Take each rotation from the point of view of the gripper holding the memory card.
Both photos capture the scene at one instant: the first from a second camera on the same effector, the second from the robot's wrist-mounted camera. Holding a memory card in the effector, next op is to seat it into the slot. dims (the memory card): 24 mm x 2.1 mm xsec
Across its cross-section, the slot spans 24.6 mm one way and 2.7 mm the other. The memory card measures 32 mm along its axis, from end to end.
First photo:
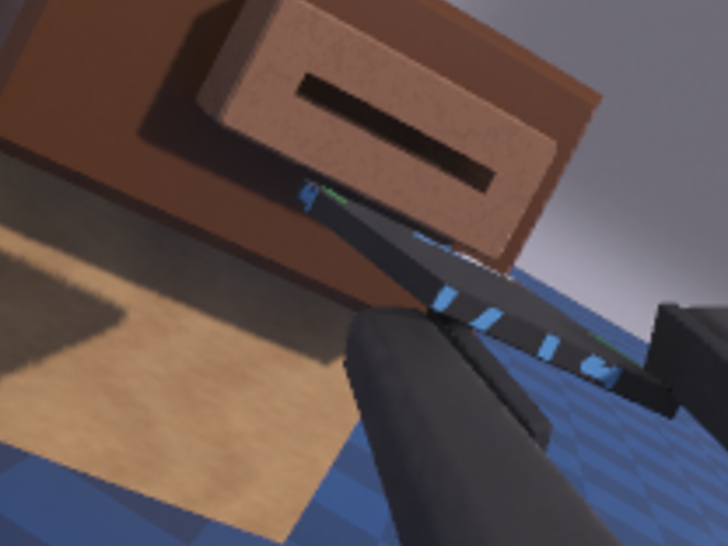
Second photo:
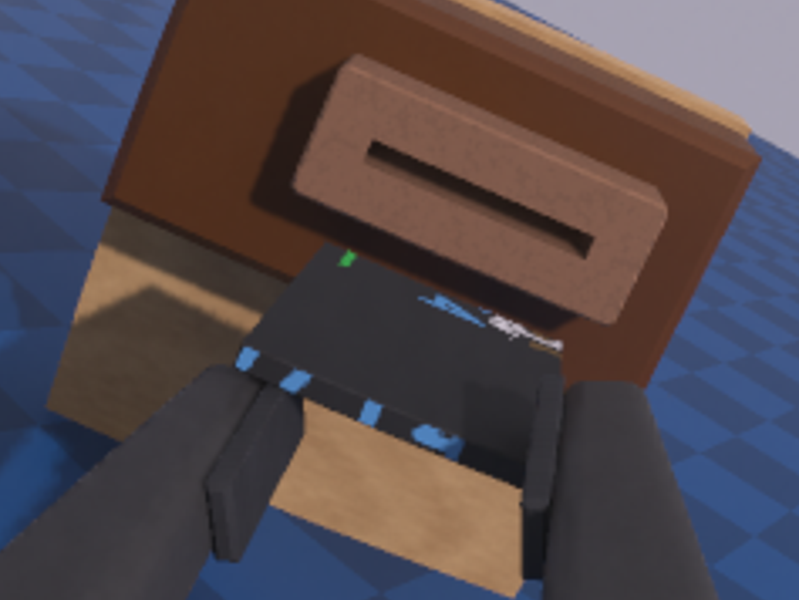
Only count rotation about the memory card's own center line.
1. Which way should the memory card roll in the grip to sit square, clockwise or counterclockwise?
Counterclockwise
